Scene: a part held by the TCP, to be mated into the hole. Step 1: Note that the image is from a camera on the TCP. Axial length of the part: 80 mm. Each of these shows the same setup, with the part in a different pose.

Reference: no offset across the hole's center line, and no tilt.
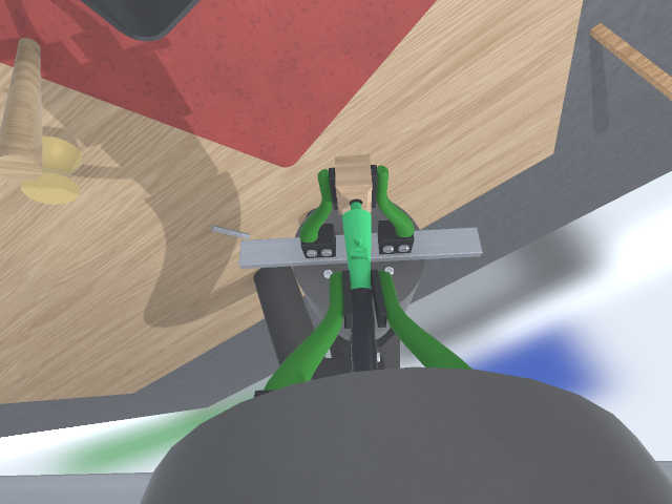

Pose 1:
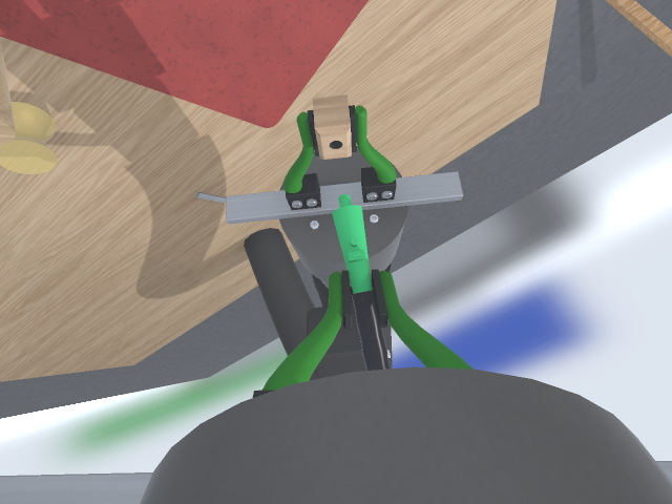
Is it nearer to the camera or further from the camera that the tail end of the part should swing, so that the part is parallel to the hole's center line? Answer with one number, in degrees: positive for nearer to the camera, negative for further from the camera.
10
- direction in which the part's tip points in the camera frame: [-0.18, -0.97, 0.18]
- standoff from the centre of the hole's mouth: 23.7 mm

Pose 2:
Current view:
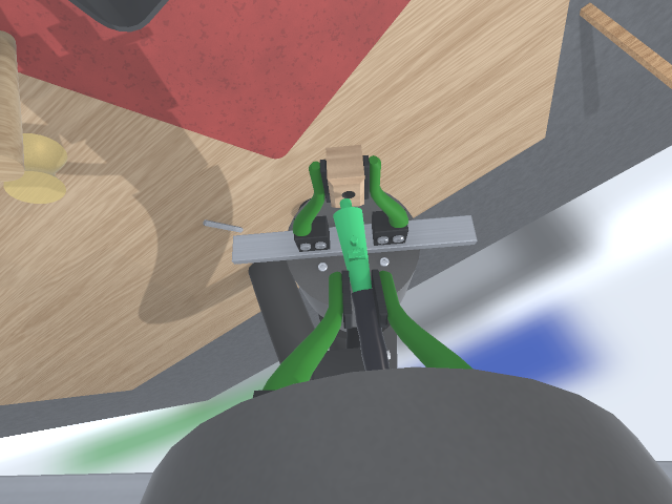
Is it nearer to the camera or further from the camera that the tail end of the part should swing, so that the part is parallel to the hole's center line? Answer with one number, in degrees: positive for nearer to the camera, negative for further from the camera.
6
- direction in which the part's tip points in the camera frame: [-0.16, -0.93, 0.32]
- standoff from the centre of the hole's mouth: 2.6 mm

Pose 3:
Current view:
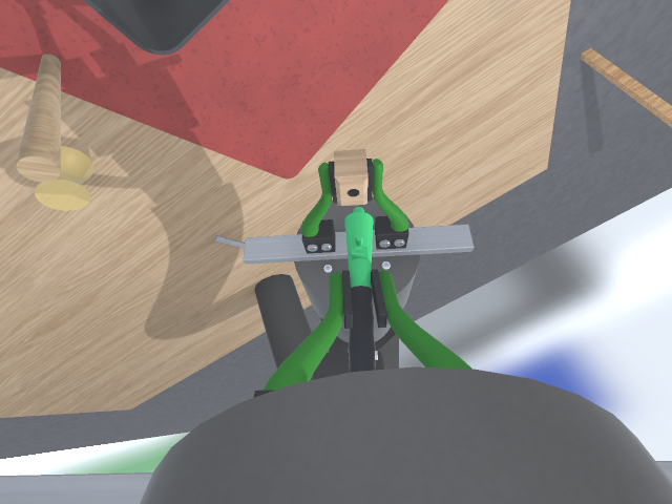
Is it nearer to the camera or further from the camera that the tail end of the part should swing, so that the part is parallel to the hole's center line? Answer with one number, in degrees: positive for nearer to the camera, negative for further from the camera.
-3
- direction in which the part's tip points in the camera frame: [0.02, -0.85, 0.53]
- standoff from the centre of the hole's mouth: 11.6 mm
